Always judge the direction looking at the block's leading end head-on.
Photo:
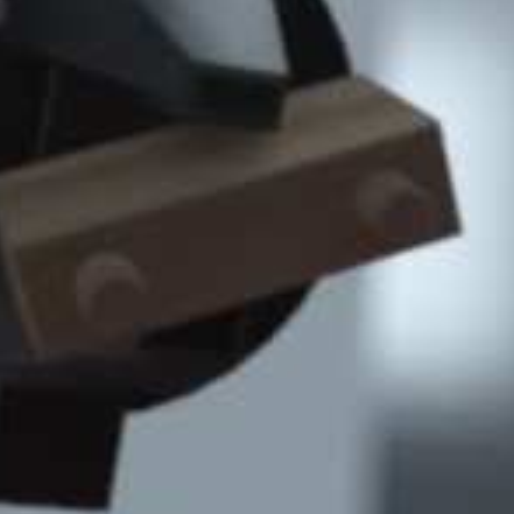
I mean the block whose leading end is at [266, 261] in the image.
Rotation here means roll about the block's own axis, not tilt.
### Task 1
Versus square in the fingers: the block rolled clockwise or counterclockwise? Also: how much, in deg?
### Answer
24° counterclockwise
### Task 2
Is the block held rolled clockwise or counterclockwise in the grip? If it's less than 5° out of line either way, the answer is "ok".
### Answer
Counterclockwise
